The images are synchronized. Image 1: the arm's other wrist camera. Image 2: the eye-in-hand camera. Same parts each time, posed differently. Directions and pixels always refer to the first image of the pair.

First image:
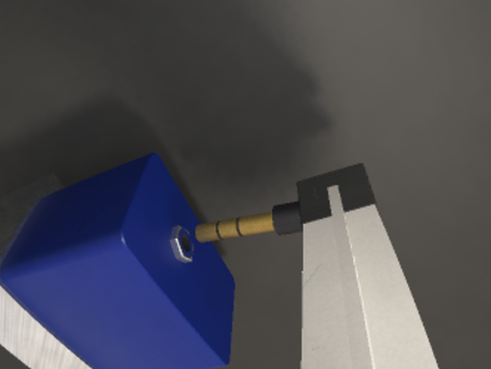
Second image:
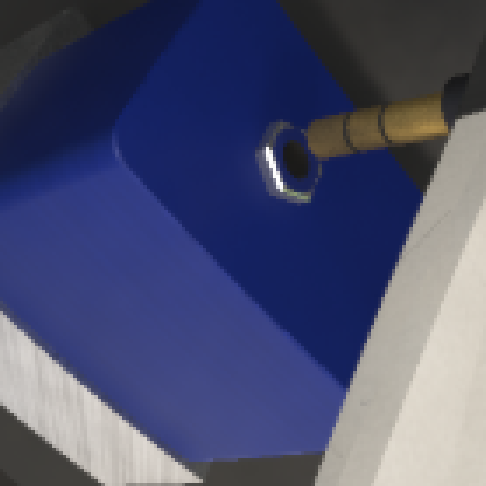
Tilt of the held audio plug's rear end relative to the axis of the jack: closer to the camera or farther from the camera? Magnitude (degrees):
closer, 7°
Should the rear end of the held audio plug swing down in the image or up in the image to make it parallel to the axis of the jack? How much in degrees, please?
up, 5°
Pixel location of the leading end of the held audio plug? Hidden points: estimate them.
(197, 234)
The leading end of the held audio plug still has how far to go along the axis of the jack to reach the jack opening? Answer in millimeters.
5.5 mm

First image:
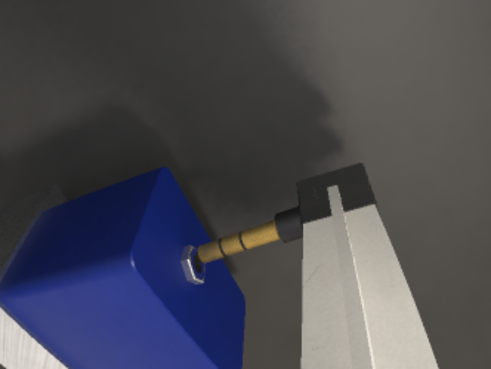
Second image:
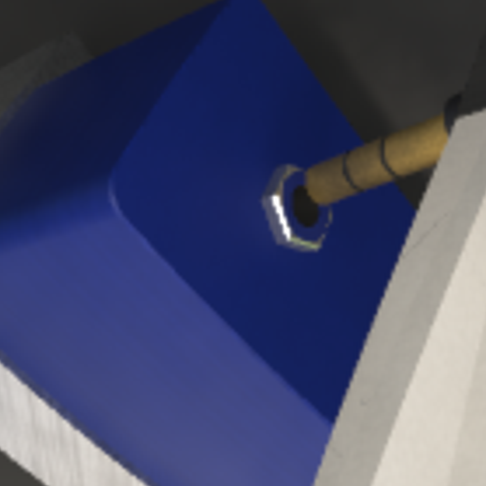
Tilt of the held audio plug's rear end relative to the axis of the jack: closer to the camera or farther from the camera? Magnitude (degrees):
closer, 3°
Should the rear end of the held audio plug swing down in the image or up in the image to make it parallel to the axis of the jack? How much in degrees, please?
down, 4°
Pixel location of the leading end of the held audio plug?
(200, 255)
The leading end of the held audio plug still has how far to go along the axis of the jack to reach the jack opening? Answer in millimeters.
0.3 mm

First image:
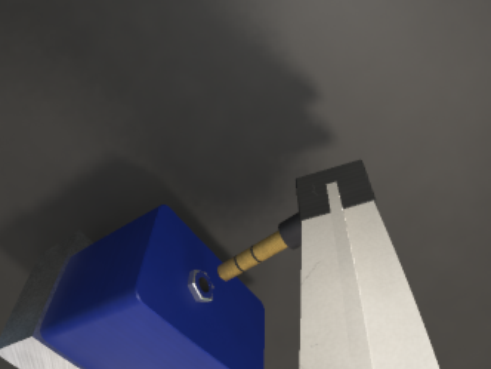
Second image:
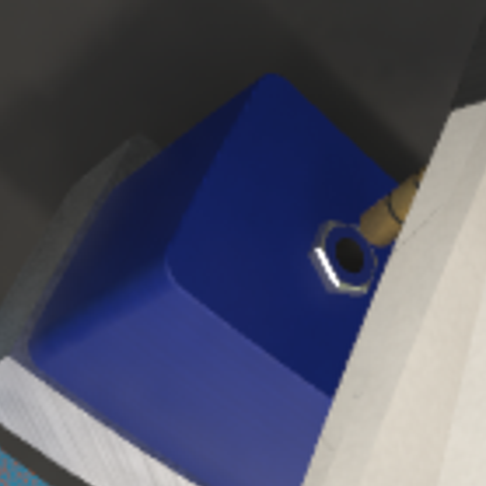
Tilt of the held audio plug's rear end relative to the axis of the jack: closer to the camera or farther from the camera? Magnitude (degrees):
closer, 6°
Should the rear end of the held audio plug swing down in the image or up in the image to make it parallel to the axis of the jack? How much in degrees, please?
down, 6°
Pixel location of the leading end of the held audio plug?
(221, 273)
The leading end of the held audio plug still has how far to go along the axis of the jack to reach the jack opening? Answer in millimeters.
11.4 mm

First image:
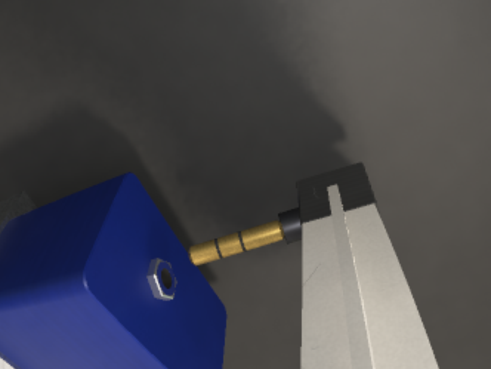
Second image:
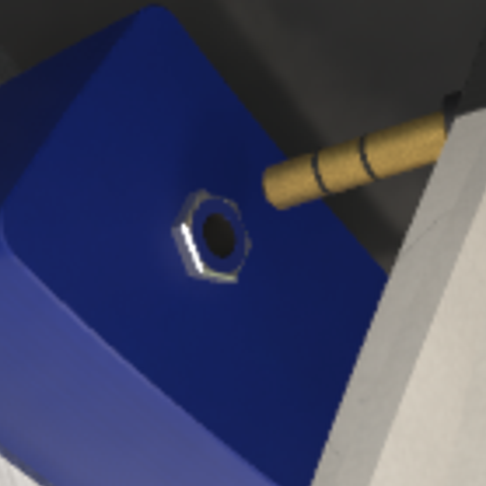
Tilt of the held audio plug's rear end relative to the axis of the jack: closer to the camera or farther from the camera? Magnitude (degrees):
farther, 13°
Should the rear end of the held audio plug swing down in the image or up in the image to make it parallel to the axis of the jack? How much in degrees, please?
down, 2°
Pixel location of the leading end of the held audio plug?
(190, 256)
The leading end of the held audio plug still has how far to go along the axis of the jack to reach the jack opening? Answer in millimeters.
7.5 mm

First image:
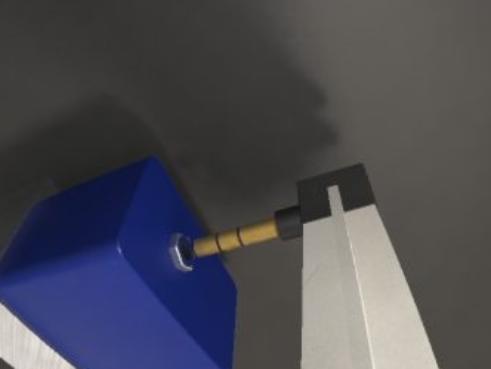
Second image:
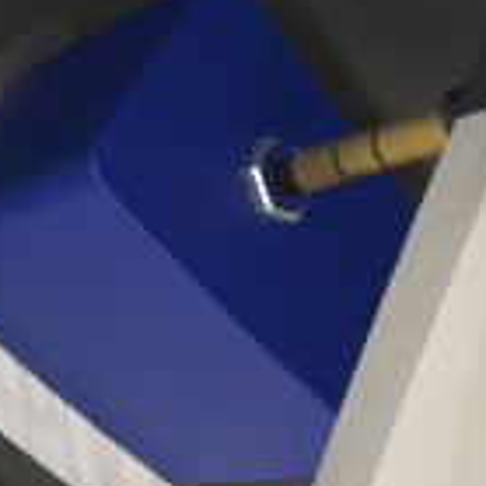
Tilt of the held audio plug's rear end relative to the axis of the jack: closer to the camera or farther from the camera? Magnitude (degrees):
0°
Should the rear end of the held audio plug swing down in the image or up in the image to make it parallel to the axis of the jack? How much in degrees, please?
0°
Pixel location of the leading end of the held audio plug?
(195, 248)
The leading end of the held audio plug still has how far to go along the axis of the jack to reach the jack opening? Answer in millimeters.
3.6 mm
